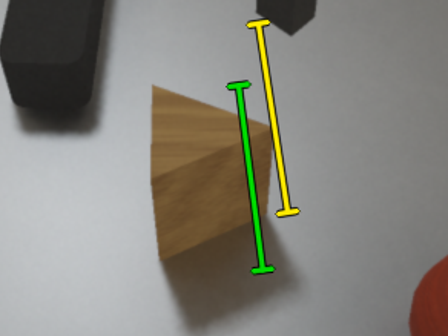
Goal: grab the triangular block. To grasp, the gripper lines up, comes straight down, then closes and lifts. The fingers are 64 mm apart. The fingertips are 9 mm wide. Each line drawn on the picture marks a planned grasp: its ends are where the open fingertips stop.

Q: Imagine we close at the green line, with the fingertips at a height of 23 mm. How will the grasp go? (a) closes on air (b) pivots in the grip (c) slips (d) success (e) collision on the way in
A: d
